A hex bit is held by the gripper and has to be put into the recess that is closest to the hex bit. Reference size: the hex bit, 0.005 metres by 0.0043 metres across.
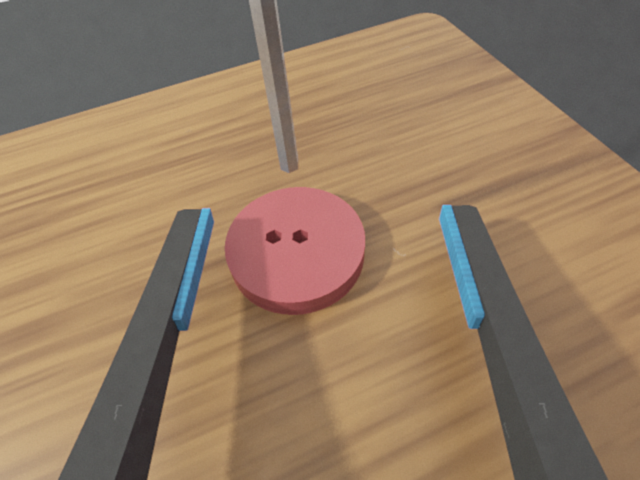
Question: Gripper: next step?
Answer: It's lined up and straight, so guide it straight in.
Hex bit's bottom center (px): [289, 166]
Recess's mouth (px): [300, 236]
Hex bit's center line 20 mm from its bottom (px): [278, 98]
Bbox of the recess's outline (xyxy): [292, 229, 308, 243]
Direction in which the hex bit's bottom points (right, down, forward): [0.07, 0.59, 0.80]
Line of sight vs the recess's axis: 36 deg
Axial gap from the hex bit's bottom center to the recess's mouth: 29.1 mm
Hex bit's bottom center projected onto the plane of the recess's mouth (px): [300, 236]
